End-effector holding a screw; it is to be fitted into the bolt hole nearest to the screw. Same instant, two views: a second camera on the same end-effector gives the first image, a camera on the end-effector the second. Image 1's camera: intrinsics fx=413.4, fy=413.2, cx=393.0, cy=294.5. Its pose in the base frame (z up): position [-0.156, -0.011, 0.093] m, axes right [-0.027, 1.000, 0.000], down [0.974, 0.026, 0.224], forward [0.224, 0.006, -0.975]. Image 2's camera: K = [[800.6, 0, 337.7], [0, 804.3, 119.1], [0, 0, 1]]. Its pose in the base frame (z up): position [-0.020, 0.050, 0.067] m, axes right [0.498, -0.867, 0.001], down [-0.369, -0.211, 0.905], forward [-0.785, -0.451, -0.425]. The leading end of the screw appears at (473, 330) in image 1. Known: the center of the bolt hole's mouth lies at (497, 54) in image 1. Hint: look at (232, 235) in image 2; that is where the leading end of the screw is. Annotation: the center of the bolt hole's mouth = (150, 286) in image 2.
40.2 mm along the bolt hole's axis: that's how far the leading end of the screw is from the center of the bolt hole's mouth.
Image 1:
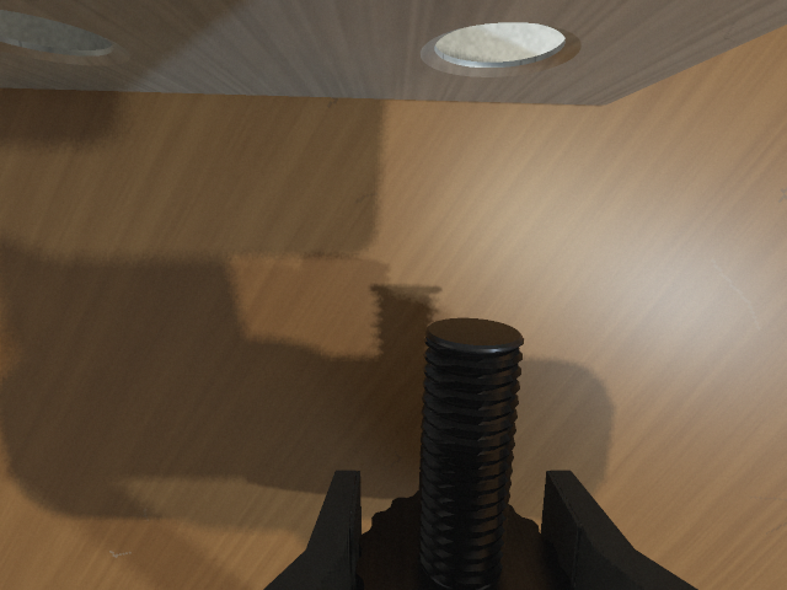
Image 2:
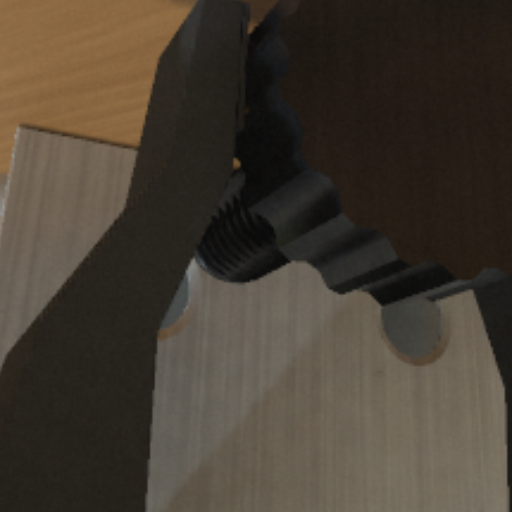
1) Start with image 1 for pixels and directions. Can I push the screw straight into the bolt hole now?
Yes. It's lined up and straight, so guide it straight in.
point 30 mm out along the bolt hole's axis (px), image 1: (481, 267)
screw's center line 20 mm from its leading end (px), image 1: (466, 441)
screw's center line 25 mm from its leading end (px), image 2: (304, 188)
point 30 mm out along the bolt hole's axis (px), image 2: (206, 249)
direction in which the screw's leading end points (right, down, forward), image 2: [-0.49, 0.37, 0.79]
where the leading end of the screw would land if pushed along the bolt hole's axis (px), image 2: (153, 287)
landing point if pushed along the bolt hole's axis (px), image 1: (493, 54)
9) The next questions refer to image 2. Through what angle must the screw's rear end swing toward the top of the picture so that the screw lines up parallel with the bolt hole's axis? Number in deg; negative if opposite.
0.2
